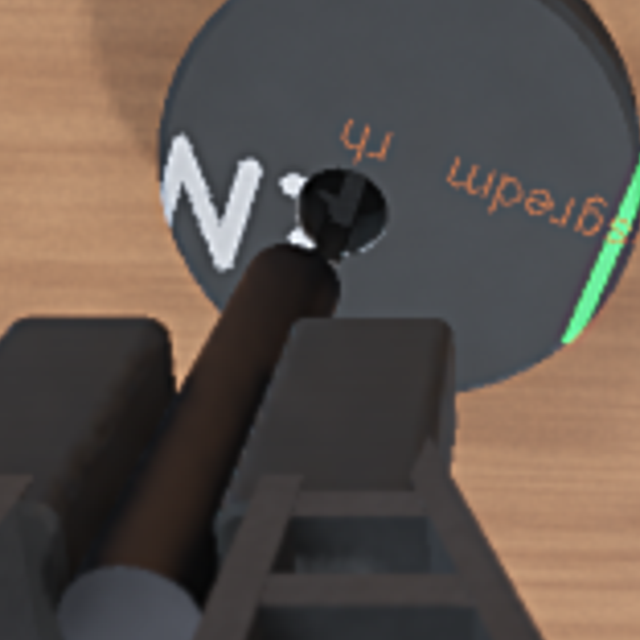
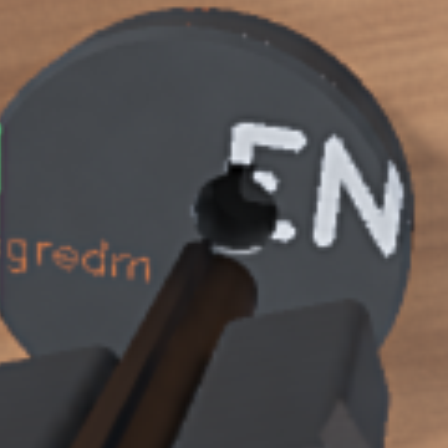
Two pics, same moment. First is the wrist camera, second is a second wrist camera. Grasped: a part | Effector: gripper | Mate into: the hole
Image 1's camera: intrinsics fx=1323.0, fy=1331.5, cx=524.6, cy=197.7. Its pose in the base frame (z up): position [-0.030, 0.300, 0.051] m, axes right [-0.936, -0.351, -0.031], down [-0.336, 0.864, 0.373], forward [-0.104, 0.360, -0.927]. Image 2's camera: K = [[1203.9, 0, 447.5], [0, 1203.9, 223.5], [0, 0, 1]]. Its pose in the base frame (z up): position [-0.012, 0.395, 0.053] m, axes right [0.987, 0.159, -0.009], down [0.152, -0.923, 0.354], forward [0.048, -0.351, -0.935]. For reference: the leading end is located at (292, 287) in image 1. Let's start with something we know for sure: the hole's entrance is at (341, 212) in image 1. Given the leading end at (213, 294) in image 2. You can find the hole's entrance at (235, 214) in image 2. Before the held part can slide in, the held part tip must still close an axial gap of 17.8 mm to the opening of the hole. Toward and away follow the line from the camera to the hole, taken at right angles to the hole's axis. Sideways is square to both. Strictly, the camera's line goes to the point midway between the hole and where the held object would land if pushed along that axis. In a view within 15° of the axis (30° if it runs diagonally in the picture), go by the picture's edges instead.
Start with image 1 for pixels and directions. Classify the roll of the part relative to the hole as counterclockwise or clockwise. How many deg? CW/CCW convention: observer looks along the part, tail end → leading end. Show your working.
Across its leading end, its midline runs from (244, 286) to (340, 287)
Matched to the hole, that would run from (246, 270) to (338, 303)
So it's rolled about 21° counterclockwise
Answer: 21° counterclockwise
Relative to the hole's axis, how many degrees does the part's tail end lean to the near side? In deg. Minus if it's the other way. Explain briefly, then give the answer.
If it were straight, the part would be seen about 28° from end-on
It's seen about 30° from end-on
Its tail end leans 30 - 28 = 2° to the far side, so its leading end points to the near side
Answer: -2
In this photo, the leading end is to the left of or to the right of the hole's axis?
Left
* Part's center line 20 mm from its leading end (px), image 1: (226, 426)
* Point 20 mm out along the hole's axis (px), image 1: (300, 311)
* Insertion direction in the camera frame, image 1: [0.03, -0.37, 0.93]
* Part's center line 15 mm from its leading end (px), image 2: (178, 372)
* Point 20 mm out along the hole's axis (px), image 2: (194, 296)
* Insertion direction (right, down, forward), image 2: [0.01, -0.35, 0.94]
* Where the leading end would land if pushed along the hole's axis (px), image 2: (247, 222)
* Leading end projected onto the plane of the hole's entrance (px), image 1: (330, 202)
